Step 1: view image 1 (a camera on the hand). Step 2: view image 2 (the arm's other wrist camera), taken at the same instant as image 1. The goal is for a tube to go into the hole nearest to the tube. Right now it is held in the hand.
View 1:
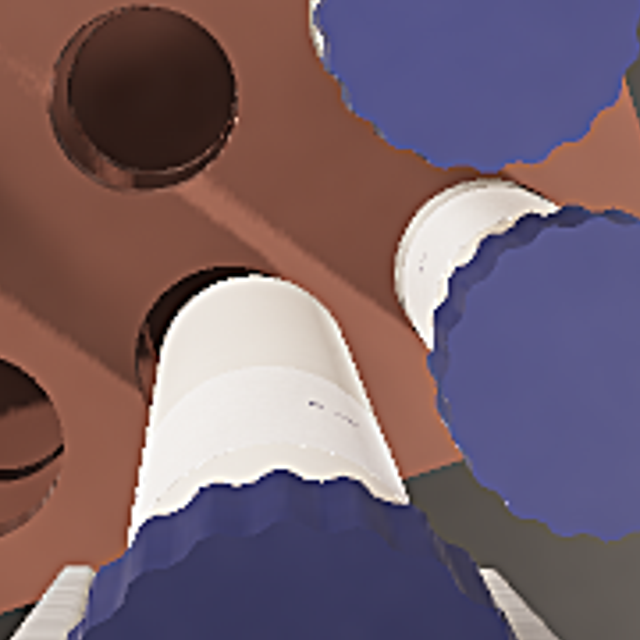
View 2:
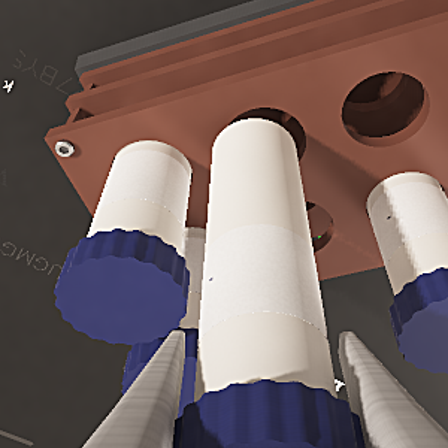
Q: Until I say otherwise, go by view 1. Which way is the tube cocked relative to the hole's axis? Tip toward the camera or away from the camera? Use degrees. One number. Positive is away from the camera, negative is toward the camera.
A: 0
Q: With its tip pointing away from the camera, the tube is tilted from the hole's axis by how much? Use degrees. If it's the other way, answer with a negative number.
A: 0
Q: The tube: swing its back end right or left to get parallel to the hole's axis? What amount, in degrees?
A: 0 degrees
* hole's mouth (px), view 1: (229, 360)
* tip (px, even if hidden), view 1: (253, 368)
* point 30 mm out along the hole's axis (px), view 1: (232, 423)
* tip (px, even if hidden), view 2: (254, 152)
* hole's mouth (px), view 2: (264, 143)
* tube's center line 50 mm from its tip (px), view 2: (259, 264)
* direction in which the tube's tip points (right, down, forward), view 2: [0.00, -0.50, 0.86]
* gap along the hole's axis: 5 mm
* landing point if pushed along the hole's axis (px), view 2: (253, 144)
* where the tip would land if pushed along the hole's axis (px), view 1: (252, 359)
